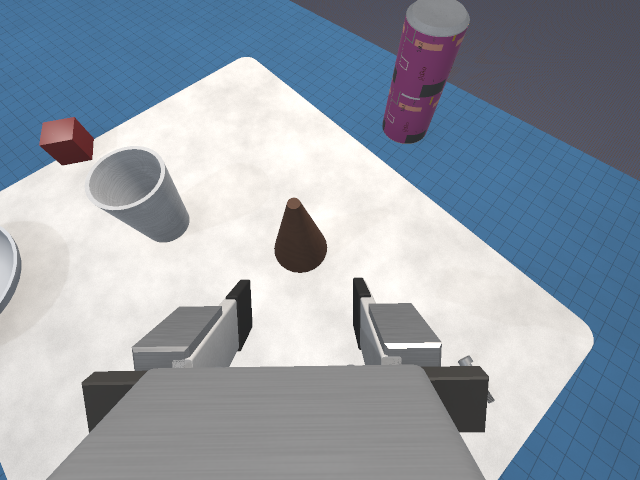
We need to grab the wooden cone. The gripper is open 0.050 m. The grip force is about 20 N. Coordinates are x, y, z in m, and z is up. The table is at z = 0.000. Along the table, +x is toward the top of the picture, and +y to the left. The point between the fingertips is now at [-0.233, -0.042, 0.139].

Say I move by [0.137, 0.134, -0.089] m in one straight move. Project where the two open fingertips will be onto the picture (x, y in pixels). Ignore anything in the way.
[140, 182] and [194, 181]

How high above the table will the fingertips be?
0.051 m

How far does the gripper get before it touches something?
About 0.151 m

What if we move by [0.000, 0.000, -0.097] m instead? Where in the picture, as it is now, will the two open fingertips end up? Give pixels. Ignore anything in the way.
[277, 335] and [342, 334]

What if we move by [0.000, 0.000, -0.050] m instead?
[267, 323] and [346, 322]

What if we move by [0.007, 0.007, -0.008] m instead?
[241, 294] and [336, 293]

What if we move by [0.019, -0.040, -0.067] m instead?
[330, 300] and [401, 299]

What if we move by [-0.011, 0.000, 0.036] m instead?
[229, 306] and [361, 304]

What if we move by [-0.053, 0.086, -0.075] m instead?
[132, 416] and [210, 415]

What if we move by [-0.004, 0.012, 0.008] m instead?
[222, 307] and [329, 306]

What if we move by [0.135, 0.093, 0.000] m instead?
[132, 107] and [206, 106]
